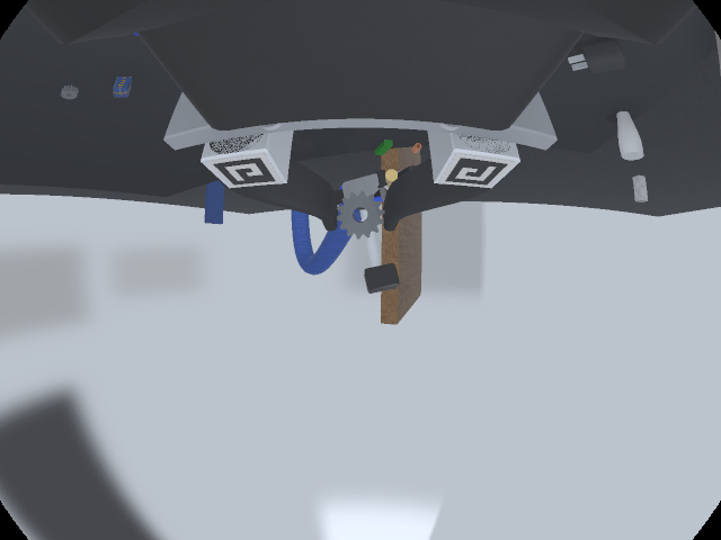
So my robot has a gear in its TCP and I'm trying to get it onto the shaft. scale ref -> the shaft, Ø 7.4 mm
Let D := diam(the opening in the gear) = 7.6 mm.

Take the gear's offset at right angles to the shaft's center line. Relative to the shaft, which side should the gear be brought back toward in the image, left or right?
Right
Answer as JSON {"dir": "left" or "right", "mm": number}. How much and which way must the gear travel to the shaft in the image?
{"dir": "right", "mm": 16}
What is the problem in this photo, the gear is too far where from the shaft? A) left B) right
A
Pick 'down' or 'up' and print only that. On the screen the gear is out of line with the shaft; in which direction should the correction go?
up
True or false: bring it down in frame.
False
